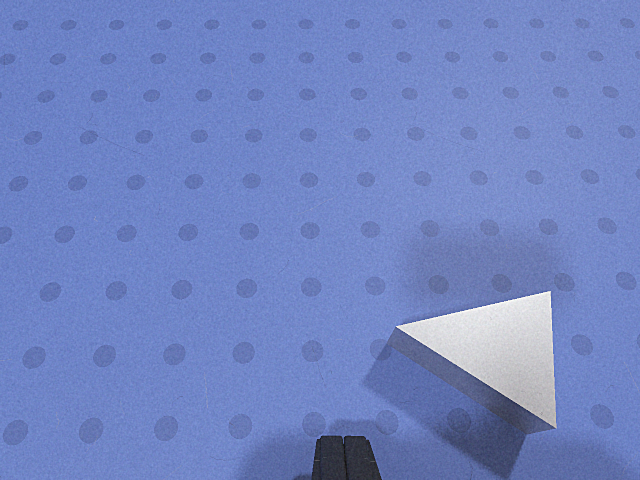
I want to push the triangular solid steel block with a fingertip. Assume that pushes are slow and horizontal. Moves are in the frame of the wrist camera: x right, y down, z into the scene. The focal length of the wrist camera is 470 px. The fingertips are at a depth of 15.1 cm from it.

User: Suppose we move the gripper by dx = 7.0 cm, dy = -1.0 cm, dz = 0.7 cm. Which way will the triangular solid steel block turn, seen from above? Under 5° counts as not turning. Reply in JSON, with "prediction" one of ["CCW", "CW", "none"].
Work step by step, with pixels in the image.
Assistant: The push goes from [342, 461] to [549, 422].
In the image, it goes mostly right.
The center of mass is at [488, 353].
The push's line passes below the center of mass.
Pushing right, below the center of mass, turns it counterclockwise.
Answer: {"prediction": "CCW"}

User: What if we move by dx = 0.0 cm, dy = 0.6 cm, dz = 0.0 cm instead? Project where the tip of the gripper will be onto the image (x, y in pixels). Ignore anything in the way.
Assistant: [342, 479]

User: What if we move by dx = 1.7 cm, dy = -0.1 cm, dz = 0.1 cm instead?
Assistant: [395, 458]
